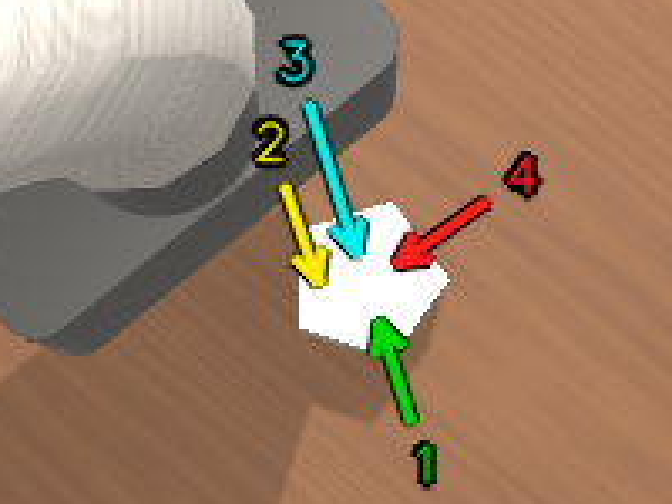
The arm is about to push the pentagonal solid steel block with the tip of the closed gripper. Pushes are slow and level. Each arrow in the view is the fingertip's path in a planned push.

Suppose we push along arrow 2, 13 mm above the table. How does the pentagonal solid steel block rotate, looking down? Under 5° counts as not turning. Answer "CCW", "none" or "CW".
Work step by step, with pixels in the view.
The push goes from (285, 187) to (318, 281).
In the view, it goes mostly down.
The center of mass is at (366, 283).
The push's line passes left of the center of mass.
Pushing down, left of the center of mass, turns it counterclockwise.
Answer: CCW
